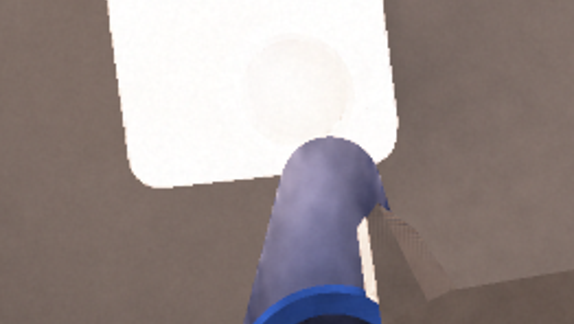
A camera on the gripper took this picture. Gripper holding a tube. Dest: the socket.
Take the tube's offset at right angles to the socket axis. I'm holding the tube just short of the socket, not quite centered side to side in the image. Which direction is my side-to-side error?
Rightward.
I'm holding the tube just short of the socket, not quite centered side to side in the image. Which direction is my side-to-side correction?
Leftward.
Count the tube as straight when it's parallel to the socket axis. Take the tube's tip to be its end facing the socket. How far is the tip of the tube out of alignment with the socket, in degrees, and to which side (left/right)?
4.9 degrees, left
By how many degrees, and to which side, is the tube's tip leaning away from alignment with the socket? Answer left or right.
4.9 degrees, left
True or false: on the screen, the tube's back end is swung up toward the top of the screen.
True
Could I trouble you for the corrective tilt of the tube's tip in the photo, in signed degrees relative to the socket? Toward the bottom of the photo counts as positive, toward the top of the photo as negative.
-2.8°
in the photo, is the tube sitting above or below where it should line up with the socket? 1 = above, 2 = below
2
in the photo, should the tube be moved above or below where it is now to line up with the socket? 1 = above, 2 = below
1
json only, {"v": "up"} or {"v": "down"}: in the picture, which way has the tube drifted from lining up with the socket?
{"v": "down"}
